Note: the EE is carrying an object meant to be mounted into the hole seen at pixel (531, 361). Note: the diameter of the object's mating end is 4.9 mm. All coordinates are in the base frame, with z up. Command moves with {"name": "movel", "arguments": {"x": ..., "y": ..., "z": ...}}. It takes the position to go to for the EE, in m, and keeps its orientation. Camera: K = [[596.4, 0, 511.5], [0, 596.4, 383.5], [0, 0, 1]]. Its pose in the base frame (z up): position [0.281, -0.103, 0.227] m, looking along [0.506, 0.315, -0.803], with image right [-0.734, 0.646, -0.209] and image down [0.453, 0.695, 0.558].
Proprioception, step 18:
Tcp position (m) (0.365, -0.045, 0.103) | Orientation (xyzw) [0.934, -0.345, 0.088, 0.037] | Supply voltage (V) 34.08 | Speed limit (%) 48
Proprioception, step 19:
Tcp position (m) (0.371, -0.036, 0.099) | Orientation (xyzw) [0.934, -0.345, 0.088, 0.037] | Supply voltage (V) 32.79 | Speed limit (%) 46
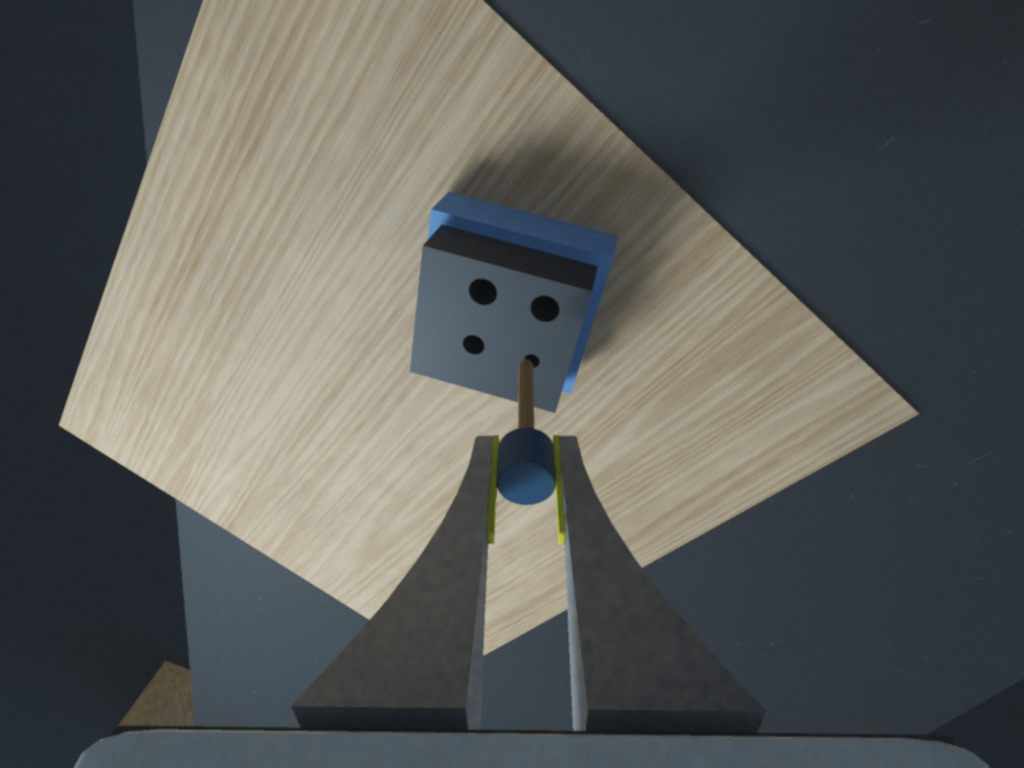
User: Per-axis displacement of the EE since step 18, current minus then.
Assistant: (0.006, 0.009, -0.004)
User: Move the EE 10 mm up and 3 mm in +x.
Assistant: {"name": "movel", "arguments": {"x": 0.374, "y": -0.036, "z": 0.109}}
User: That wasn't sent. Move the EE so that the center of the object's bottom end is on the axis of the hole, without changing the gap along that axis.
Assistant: {"name": "movel", "arguments": {"x": 0.379, "y": -0.029, "z": 0.099}}
